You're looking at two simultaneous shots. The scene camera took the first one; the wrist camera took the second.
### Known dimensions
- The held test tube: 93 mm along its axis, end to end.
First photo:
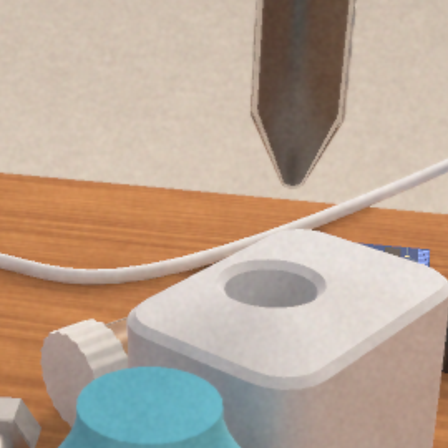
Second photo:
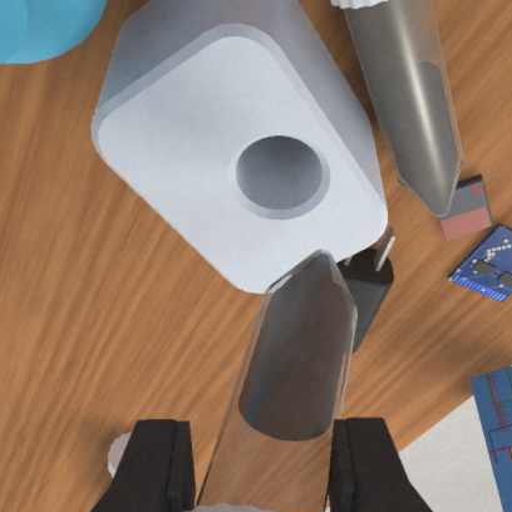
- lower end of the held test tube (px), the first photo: (292, 182)
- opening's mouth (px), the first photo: (271, 282)
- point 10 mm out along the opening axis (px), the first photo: (273, 246)
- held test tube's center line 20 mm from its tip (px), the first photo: (297, 114)
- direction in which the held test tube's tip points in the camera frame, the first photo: [0.02, 0.78, 0.63]
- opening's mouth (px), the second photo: (279, 179)
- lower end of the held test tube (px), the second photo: (322, 258)
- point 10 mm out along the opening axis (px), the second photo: (280, 202)
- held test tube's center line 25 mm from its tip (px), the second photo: (306, 324)
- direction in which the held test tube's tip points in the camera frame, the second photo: [0.15, -0.72, 0.67]
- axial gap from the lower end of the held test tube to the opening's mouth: 21.9 mm
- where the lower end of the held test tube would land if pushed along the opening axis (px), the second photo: (317, 204)
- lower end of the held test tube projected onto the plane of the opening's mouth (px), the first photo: (287, 261)

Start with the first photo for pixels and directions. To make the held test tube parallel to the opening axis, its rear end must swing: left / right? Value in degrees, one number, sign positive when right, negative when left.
-1

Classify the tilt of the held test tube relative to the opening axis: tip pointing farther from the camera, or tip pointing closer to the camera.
farther

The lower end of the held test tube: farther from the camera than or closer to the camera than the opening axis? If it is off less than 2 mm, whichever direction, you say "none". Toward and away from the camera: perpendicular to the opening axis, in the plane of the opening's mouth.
farther

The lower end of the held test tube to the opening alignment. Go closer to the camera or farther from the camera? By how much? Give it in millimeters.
12.9 mm closer

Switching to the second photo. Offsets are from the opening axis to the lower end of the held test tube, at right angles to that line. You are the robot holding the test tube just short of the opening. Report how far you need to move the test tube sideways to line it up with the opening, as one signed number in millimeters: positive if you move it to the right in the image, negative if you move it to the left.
-10.0 mm

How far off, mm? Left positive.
-10.0 mm

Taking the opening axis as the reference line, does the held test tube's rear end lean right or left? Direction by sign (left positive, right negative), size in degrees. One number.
12

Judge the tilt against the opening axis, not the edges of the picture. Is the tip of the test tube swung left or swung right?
It's swung right.
